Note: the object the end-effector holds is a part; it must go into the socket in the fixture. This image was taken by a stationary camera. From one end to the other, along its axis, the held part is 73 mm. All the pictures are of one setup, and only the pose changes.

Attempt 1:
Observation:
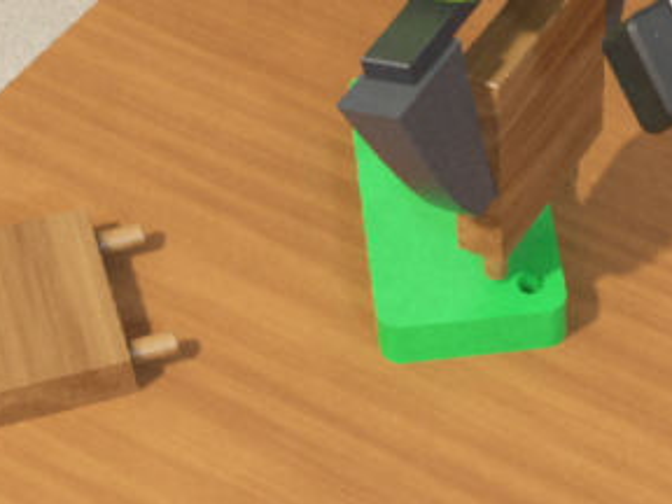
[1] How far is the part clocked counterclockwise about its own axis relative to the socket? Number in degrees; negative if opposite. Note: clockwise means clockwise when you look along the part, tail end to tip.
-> -35.3
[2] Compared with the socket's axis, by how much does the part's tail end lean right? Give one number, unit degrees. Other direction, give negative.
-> 0.3
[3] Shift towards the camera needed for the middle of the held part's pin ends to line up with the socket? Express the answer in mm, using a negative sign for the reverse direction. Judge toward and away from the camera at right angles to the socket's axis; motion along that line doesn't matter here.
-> 0
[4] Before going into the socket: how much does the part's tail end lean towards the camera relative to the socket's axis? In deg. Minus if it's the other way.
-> -2.3
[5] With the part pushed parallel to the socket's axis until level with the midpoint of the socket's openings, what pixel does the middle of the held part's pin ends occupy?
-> (532,227)
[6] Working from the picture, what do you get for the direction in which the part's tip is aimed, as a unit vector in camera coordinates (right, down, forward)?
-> [-0.01, 0.61, 0.79]

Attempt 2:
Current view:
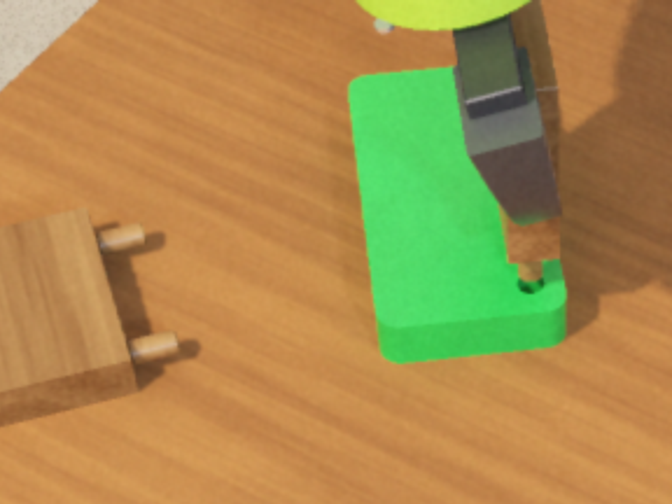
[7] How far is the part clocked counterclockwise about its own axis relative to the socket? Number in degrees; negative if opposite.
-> 0.0
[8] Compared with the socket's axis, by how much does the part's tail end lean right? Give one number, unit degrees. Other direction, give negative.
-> 0.0
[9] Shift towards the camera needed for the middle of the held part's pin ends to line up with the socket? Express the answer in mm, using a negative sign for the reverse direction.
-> 0
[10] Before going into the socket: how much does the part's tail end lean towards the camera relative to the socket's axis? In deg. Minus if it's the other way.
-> 0.0
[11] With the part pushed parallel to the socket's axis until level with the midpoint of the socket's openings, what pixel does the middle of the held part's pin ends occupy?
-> (520,227)
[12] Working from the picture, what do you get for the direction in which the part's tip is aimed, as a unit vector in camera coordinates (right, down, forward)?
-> [0.00, 0.58, 0.82]

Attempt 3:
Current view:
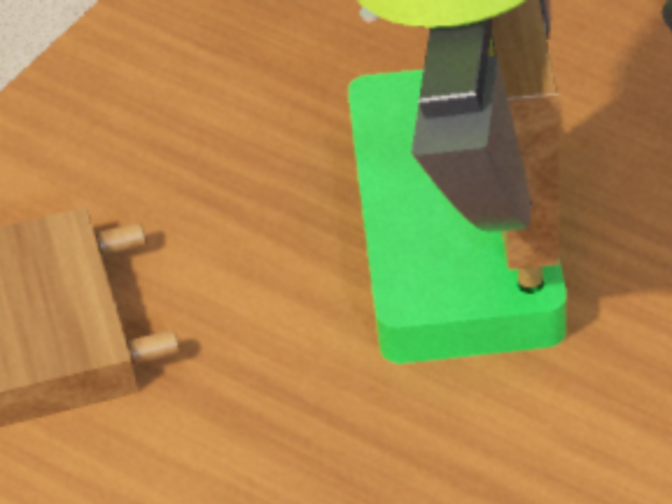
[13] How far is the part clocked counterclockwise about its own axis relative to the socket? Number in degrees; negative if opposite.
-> 0.0
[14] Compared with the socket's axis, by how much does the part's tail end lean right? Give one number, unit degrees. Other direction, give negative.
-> 0.0
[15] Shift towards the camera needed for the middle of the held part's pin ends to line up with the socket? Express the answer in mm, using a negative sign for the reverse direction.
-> 0
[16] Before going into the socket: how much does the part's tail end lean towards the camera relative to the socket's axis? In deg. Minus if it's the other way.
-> -0.2
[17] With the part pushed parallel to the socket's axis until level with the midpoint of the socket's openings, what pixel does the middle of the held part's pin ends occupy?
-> (520,227)
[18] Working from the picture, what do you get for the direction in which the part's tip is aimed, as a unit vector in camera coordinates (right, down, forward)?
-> [0.00, 0.58, 0.82]

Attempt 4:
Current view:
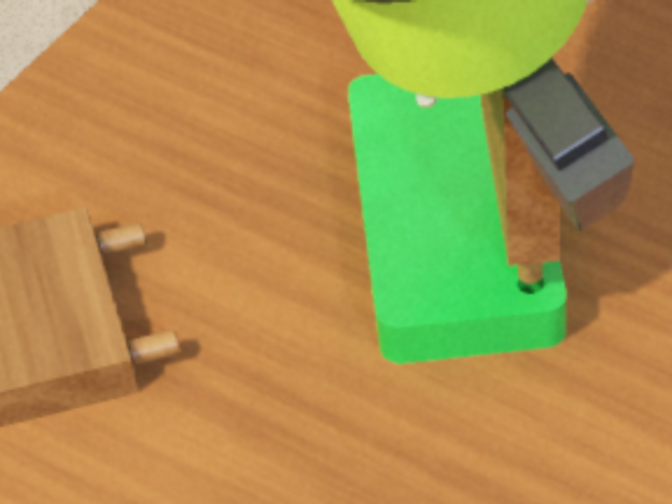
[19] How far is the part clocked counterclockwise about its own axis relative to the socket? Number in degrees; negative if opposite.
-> 0.0
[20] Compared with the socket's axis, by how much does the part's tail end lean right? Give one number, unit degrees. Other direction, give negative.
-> 0.0
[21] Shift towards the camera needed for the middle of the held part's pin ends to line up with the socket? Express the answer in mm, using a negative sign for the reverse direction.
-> 0
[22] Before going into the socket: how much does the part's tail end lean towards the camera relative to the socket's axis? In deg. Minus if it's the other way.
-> 0.0
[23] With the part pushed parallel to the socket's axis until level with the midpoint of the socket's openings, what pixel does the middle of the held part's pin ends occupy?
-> (520,227)
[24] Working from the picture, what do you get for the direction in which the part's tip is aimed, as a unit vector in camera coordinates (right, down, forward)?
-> [0.00, 0.58, 0.82]
